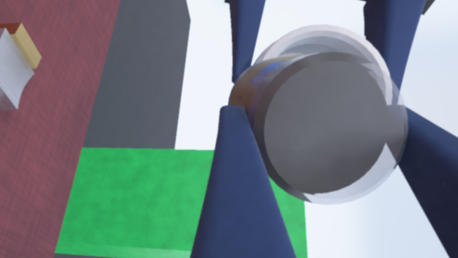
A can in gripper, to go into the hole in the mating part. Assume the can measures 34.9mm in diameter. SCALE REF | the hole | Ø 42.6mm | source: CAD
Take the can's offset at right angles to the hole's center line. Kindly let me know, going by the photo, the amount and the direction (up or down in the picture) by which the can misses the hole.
Down, 7 mm
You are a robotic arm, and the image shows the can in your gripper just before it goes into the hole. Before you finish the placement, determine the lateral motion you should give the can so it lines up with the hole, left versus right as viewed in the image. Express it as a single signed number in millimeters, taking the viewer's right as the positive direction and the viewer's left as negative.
+19 mm
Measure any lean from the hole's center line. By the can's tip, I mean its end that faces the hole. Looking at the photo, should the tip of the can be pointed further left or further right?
It should be pointed further right.
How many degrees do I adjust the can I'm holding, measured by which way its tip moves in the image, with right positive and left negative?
4°
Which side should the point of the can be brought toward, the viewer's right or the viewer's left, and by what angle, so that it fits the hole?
The viewer's right, 4°
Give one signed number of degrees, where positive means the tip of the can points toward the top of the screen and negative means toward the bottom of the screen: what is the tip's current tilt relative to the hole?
9
